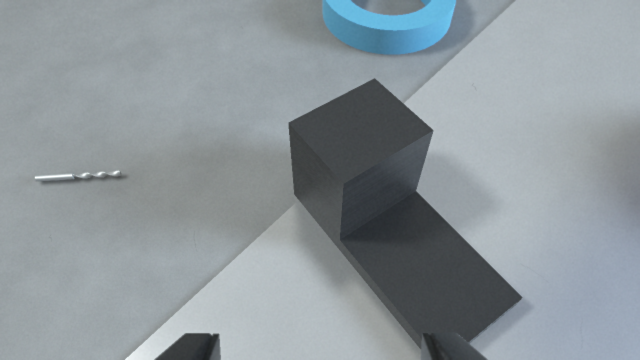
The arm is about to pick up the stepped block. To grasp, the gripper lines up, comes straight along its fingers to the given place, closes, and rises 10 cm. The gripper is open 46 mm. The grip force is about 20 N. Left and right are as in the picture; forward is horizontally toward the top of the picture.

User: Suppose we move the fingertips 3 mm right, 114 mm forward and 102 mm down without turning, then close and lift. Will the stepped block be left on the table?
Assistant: Yes

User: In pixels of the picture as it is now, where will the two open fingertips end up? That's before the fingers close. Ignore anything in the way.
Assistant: [284, 188] and [368, 188]

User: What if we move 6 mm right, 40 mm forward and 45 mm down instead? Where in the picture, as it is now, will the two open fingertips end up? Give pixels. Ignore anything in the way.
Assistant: [273, 268] and [402, 268]
